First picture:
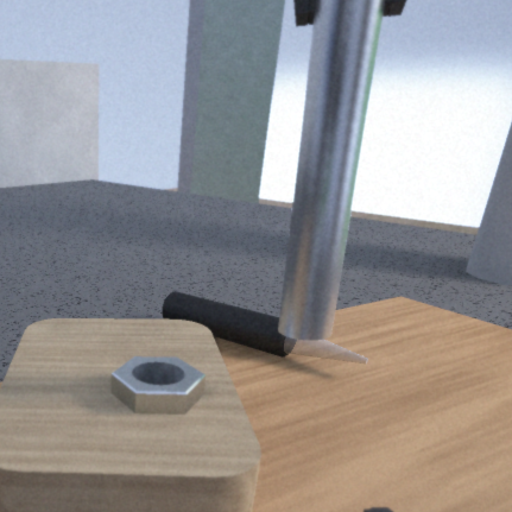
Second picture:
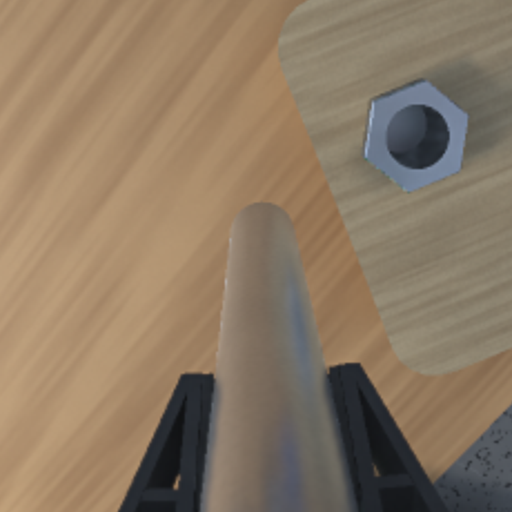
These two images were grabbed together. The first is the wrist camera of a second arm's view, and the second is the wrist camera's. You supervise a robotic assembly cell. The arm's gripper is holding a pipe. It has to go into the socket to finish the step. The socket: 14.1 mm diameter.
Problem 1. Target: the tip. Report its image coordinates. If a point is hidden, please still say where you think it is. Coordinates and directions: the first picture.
(304, 331)

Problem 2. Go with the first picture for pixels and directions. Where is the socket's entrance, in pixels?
(158, 373)

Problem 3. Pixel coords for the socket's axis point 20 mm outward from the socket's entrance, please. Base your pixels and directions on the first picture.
(162, 301)

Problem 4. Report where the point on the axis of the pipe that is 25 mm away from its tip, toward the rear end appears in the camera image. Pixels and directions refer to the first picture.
(317, 234)

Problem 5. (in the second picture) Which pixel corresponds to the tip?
(262, 233)

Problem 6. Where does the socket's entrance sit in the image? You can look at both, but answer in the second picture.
(417, 137)

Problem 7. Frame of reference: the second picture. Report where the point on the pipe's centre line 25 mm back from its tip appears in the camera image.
(264, 268)

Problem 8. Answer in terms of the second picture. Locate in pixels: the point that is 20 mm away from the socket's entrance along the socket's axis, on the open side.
(436, 149)

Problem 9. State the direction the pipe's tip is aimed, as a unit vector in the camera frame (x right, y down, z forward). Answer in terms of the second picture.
[0.04, -0.15, 0.99]

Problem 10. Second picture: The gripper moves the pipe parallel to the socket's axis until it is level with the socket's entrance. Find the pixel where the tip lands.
(263, 221)

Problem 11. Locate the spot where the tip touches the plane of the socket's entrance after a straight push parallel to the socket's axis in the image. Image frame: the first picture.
(297, 368)

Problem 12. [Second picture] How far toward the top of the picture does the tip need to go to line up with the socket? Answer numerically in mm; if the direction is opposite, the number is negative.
18.9

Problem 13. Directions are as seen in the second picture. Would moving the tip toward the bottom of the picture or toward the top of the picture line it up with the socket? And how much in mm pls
18.9 mm up

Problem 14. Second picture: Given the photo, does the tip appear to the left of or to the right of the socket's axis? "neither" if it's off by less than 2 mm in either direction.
Left

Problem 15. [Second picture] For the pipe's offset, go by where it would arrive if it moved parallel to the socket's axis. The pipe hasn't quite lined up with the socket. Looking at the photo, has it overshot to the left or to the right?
It has overshot to the left.

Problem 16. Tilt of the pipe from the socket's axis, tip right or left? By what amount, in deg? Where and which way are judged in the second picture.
2 degrees left

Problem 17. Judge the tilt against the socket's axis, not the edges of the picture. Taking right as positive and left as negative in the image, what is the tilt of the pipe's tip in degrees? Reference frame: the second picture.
-2°

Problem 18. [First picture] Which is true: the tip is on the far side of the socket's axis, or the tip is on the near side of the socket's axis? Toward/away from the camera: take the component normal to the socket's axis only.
Far side

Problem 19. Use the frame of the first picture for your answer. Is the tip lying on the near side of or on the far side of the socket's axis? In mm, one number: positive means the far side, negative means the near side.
13.2

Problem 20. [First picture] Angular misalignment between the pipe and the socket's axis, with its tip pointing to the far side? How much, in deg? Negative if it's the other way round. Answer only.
-1

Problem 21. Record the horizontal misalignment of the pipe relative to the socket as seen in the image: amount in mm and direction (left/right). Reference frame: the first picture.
35.7 mm right

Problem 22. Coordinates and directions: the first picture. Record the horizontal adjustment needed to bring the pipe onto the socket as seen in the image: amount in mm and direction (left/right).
35.7 mm left
